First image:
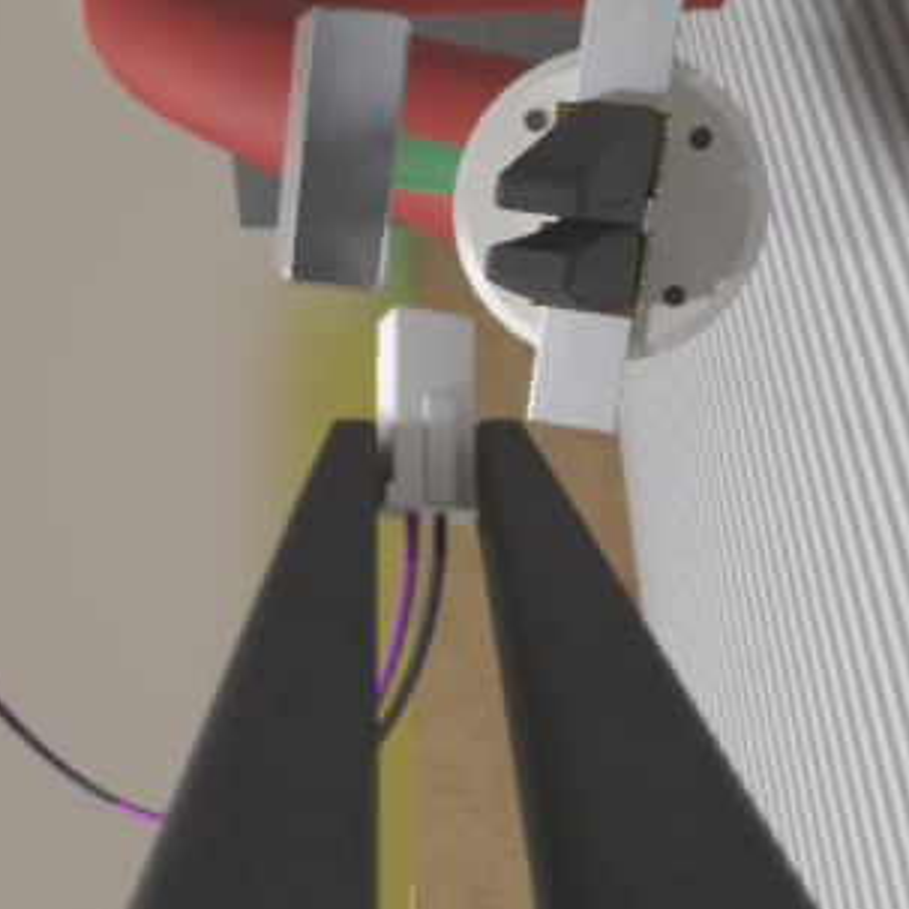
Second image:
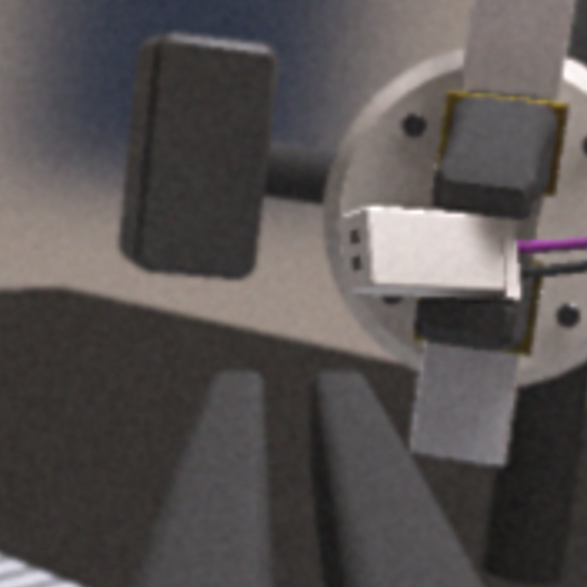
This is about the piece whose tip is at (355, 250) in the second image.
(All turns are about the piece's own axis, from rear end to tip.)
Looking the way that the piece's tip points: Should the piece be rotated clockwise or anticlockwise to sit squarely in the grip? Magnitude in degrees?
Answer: anticlockwise, 18°
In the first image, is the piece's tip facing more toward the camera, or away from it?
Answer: away
